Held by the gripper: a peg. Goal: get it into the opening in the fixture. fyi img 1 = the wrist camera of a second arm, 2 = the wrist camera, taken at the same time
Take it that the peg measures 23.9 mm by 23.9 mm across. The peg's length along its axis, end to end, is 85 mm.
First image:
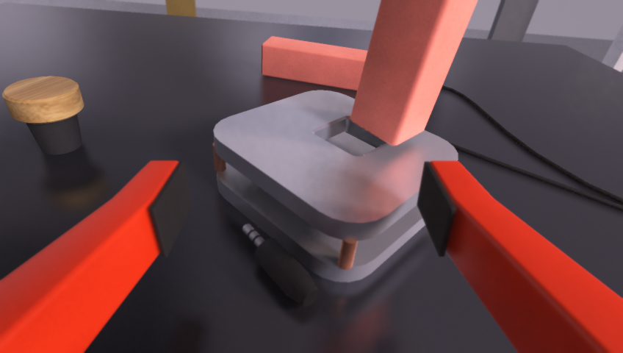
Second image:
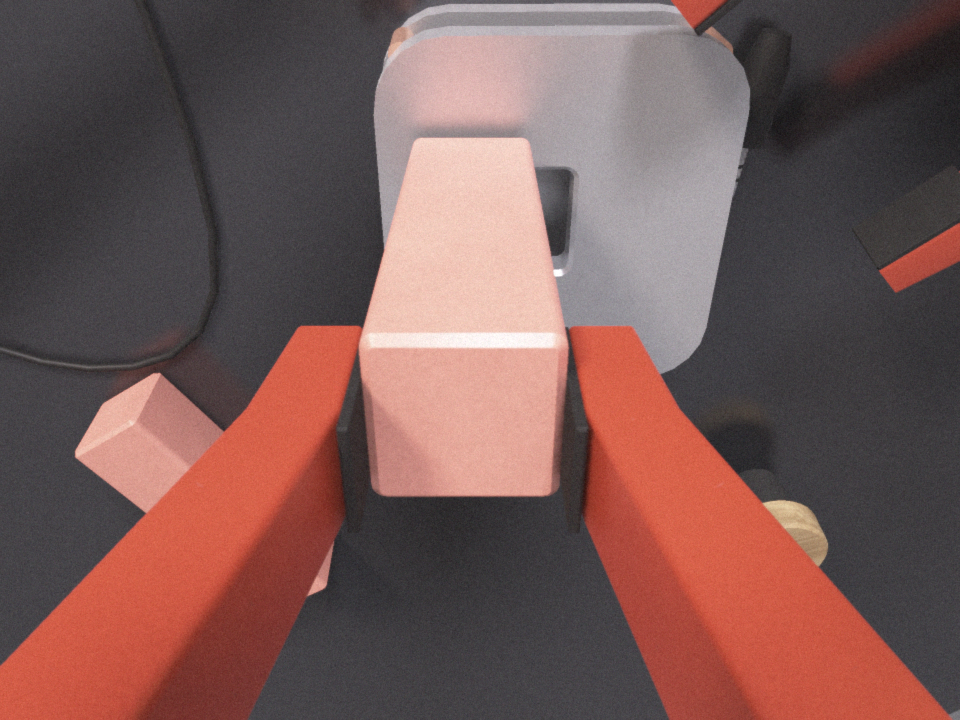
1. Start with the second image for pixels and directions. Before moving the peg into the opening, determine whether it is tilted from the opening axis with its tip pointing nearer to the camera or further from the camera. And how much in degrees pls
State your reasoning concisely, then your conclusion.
Tip at (471, 193)
50 mm back along its center line: (468, 297)
If it were straight, that would be at (475, 322)
The difference has a component of 24.1 px nearer to the camera
At about 5.37 px/mm, that's 24.1 / 5.37 = 4.5 mm
Its rear end leans asin(4.5 / 50) = 5° that way, so its tip points further from the camera
So: 5 deg further
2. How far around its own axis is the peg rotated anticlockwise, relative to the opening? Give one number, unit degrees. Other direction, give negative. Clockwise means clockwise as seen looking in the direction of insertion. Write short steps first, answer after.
Across its tip, its midline runs from (421, 193) to (522, 193)
Matched to the opening, that would run from (421, 193) to (522, 193)
So it's rolled about 0°
So: 0
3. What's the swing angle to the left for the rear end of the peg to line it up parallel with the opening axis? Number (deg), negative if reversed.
-1
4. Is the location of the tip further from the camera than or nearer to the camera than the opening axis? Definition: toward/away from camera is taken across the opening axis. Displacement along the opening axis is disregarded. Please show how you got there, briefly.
The second image: tip at (471, 193), opening at (516, 224)
The first image: tip at (386, 126), opening at (352, 134)
Let g be the gap along the axis, d the offset away from the second image's camera, and s the offset to the right in the second image
s ≈ -9.1 mm
In the second image it looks -7.7 mm out along the axis: 0.44 g + 0.9 d + 0.05 s = -7.7
In the first image it looks 5.5 mm out along the axis: 0.88 g + 0.23 d - 0.41 s = 5.5
Solving: g = 4.7 mm, d = -10.4 mm
So: Nearer
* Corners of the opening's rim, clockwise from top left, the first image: (312, 131), (348, 115), (392, 137), (357, 156)
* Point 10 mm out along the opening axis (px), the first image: (356, 112)
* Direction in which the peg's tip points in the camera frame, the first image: [-0.16, 0.77, 0.61]
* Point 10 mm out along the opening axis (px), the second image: (519, 244)
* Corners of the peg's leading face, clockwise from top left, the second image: (418, 142), (524, 142), (521, 240), (422, 240)
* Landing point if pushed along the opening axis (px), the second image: (471, 184)
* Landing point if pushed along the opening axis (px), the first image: (384, 136)
